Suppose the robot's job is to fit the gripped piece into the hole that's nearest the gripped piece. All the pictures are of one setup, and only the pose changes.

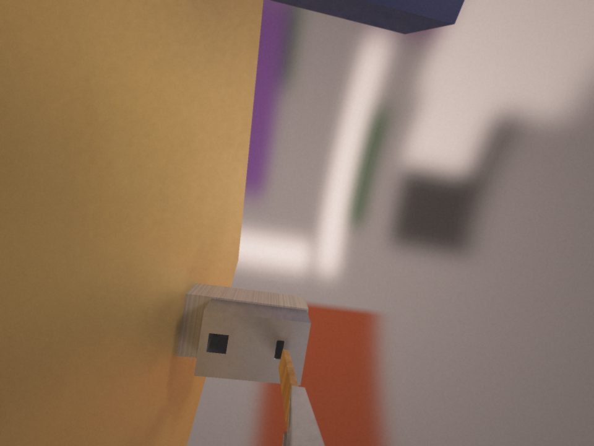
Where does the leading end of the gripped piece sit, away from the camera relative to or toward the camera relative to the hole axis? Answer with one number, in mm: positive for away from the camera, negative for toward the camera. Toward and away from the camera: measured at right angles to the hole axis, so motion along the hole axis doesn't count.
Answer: +3.1
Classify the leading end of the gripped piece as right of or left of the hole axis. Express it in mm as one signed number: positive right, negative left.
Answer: +2.5
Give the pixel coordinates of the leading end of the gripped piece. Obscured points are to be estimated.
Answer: (283, 359)

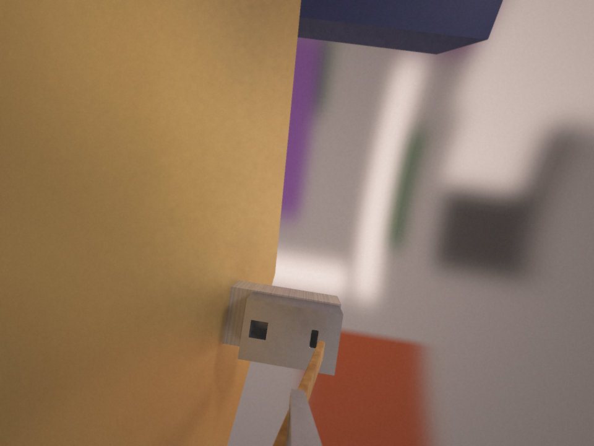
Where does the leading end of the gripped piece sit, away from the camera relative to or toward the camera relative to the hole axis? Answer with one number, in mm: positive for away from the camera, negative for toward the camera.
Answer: -1.0
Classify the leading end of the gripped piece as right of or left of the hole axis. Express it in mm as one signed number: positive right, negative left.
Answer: +4.0
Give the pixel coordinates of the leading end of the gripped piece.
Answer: (320, 350)

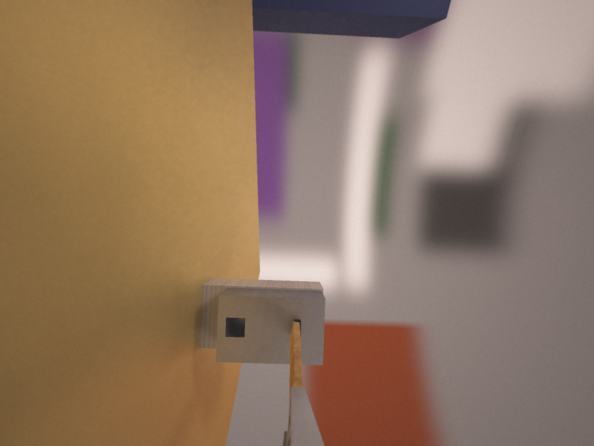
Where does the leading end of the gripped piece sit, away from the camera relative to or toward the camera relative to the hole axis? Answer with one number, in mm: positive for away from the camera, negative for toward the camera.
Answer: -0.9
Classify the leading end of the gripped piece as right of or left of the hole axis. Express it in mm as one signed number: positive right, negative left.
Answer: -1.4
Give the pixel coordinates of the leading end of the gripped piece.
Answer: (294, 330)

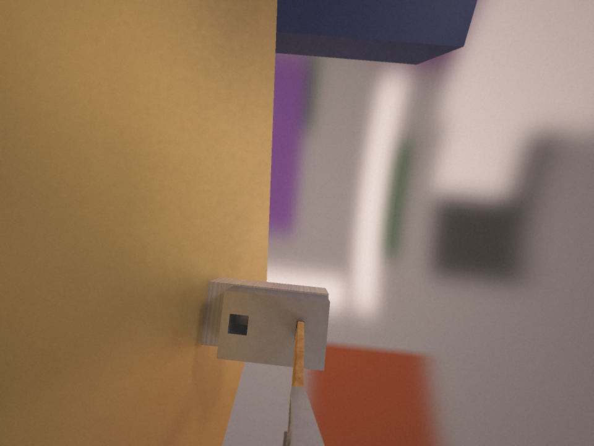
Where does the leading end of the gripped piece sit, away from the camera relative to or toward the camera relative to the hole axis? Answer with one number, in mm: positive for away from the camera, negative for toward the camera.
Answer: -1.5
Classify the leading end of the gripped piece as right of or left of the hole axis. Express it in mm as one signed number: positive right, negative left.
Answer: +0.1
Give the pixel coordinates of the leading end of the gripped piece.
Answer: (299, 329)

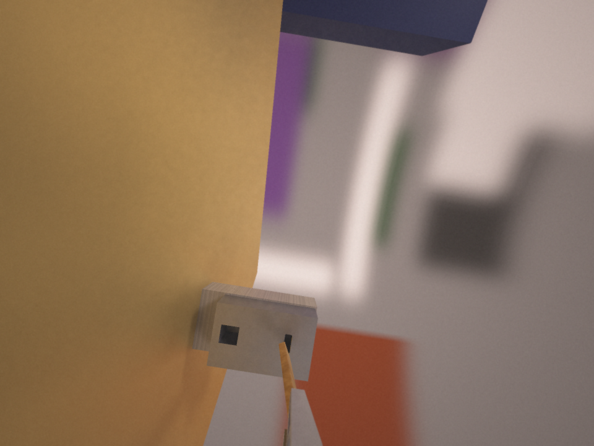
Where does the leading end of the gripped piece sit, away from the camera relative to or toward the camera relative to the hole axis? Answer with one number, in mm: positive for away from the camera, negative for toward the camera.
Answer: -0.3
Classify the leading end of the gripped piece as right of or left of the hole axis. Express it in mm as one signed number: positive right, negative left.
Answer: -1.7
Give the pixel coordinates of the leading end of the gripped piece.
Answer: (284, 351)

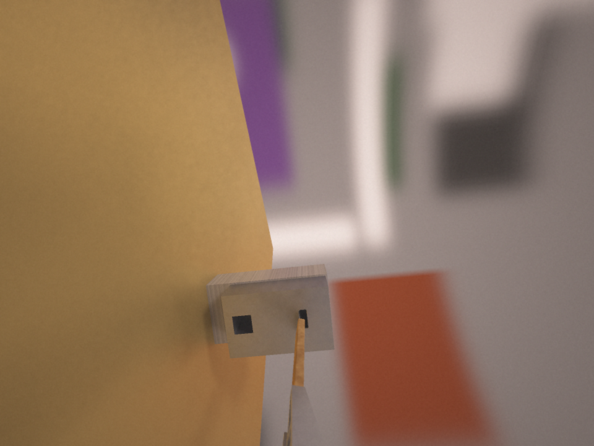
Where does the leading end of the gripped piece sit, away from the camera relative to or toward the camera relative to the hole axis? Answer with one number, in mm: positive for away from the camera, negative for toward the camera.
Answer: +3.9
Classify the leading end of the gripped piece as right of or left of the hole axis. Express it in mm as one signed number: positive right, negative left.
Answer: -2.2
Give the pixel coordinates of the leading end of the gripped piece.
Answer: (300, 326)

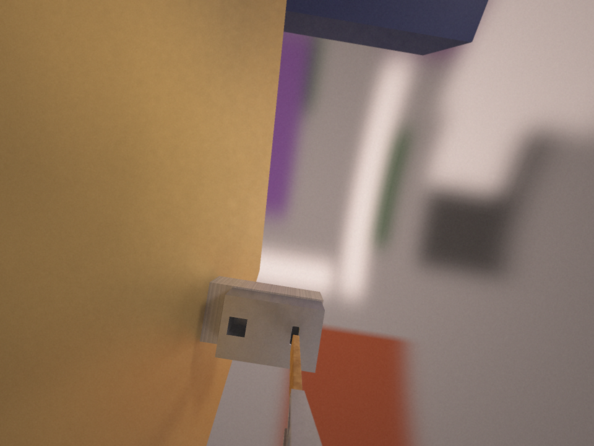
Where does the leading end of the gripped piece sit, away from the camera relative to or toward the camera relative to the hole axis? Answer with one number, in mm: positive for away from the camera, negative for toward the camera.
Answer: 0.0
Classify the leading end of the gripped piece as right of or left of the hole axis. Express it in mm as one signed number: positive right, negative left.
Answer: 0.0
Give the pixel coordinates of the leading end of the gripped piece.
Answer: (294, 344)
